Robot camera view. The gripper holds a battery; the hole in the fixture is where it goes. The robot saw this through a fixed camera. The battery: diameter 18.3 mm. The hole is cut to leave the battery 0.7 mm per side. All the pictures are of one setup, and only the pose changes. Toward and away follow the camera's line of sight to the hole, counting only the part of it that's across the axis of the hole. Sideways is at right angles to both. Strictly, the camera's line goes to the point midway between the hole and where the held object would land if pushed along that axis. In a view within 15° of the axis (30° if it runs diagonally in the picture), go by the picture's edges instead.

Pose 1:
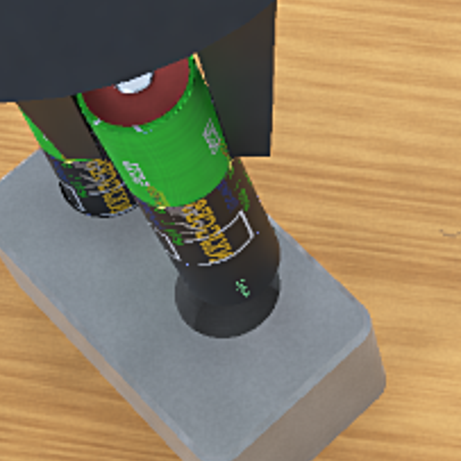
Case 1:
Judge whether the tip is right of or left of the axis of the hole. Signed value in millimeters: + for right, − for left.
2.6
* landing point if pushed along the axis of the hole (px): x=241, y=284
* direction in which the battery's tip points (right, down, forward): [0.11, 0.50, 0.86]
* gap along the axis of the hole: 10.8 mm

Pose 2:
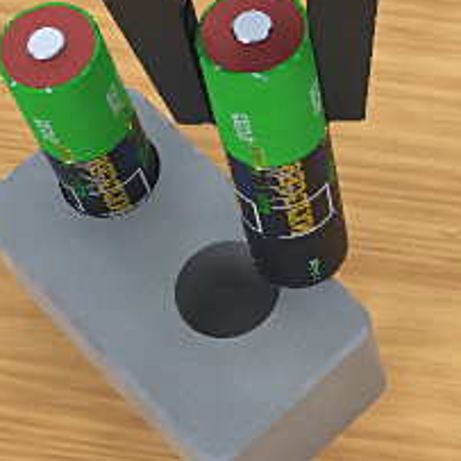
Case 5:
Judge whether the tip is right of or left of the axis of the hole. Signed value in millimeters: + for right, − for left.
15.1
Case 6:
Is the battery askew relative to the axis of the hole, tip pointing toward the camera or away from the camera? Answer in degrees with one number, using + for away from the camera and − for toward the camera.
-5.4
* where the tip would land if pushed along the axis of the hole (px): x=300, y=249
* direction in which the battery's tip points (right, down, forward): [0.05, 0.59, 0.81]
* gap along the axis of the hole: 1.1 mm

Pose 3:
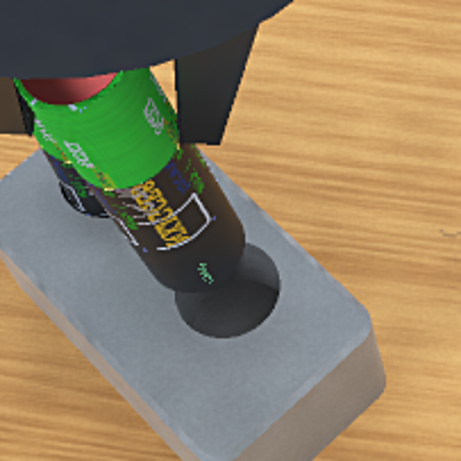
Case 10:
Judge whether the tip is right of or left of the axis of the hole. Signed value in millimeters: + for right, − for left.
-2.2
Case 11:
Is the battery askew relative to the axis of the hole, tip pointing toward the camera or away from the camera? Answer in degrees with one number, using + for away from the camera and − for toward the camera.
-3.4
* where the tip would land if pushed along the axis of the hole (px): x=209, y=275
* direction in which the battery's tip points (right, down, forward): [0.17, 0.51, 0.84]
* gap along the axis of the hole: 12.5 mm
